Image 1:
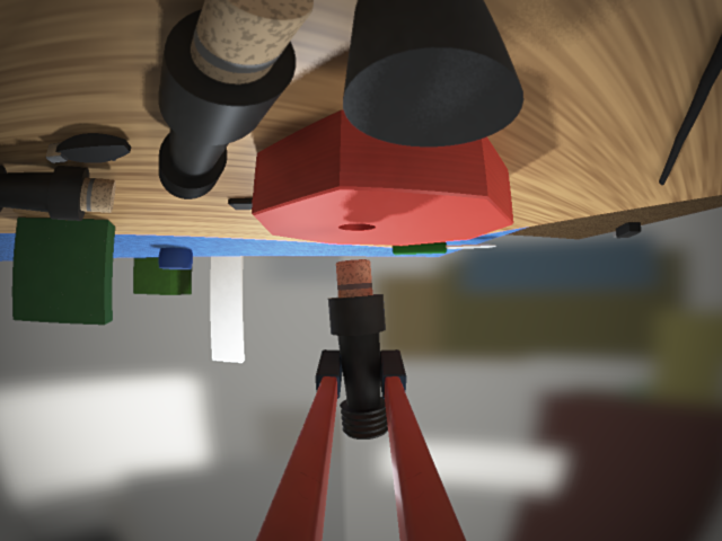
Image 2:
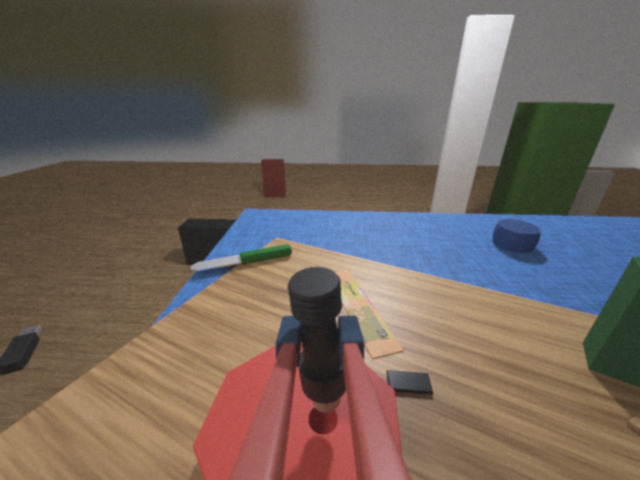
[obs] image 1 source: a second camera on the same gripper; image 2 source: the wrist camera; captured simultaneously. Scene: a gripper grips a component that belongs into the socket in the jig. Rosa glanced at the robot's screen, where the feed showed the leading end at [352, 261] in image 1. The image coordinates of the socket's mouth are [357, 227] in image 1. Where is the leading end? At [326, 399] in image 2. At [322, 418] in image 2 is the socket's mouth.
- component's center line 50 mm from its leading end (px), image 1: [361, 372]
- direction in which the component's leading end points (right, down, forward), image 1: [-0.08, -1.00, 0.06]
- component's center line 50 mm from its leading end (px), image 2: [319, 331]
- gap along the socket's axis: 15 mm
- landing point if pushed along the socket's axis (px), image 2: [326, 416]
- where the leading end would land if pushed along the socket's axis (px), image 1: [353, 228]
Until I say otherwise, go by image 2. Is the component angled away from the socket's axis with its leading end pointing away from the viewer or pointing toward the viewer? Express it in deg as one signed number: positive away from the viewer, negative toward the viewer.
0
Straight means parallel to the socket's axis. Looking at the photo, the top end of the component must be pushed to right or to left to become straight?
right
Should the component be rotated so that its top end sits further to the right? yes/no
yes
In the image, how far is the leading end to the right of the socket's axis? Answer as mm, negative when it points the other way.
2
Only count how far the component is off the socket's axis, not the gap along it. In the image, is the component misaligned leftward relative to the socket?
No
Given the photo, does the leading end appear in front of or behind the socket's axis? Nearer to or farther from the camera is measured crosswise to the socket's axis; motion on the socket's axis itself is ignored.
behind
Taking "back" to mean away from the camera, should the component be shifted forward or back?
forward
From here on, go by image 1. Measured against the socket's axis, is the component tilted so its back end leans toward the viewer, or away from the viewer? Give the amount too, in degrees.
0°
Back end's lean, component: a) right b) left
a
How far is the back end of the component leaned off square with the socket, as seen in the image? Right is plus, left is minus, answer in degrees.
4°
